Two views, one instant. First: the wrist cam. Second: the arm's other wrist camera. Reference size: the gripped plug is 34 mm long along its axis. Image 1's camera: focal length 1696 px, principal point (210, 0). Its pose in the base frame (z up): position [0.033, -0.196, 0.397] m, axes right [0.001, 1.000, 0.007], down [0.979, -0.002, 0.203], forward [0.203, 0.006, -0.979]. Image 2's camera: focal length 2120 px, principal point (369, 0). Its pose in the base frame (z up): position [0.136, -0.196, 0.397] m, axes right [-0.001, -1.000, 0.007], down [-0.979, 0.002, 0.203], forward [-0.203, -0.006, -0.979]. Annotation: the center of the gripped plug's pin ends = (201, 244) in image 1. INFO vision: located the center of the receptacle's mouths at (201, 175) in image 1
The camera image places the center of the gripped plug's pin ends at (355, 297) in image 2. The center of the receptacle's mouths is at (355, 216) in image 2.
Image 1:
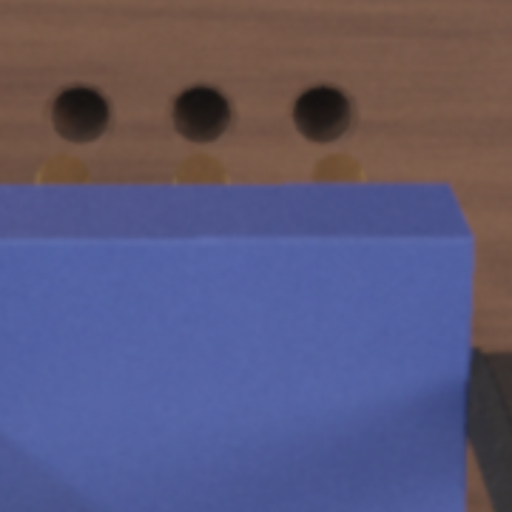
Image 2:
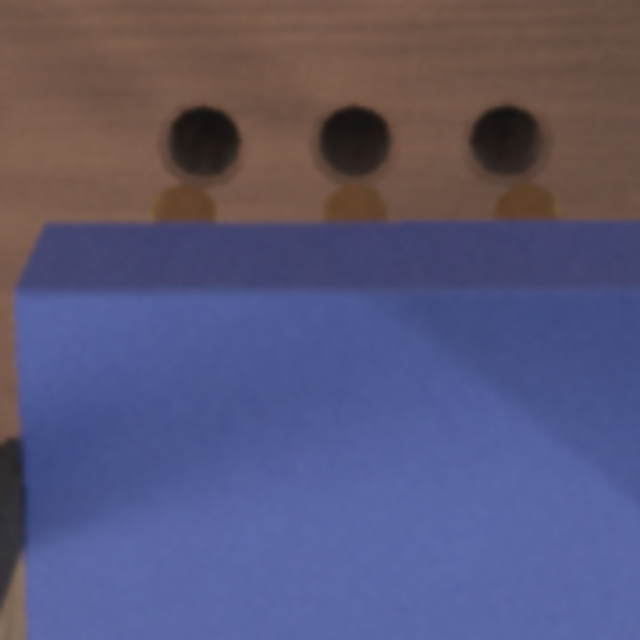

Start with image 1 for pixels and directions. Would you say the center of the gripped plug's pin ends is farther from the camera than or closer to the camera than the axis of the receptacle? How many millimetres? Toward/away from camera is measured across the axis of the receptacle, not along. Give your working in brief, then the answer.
Image 1: leading end at (201, 244), receptacle at (201, 175)
Image 2: leading end at (355, 297), receptacle at (355, 216)
Let g be the gap along the axis, d the offset away from image 1's camera, and s the offset to the right in image 1
s ≈ 0.0 mm
In image 1 it looks 6.0 mm out along the axis: 0.3 g + 0.95 d = 6.0
In image 2 it looks 5.7 mm out along the axis: 0.3 g - 0.95 d = 5.7
Solving: g = 19.5 mm, d = 0.2 mm
=> farther, 0.2 mm
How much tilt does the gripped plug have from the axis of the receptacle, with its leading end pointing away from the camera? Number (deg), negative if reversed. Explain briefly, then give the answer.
If it were straight, the gripped plug would be seen about 20° from end-on
It's seen about 20° from end-on
Its rear end leans 20 - 20 = 0°
=> 0
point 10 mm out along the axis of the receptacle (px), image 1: (201, 207)
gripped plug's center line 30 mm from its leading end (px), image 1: (200, 389)
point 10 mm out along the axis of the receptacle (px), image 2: (355, 256)
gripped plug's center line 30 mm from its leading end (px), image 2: (357, 477)
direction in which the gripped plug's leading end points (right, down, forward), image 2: [-0.01, -0.20, 0.98]
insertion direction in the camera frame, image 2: [-0.01, -0.20, 0.98]
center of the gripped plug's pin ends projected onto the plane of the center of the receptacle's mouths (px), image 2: (355, 214)
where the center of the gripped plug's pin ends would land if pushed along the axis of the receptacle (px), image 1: (201, 176)
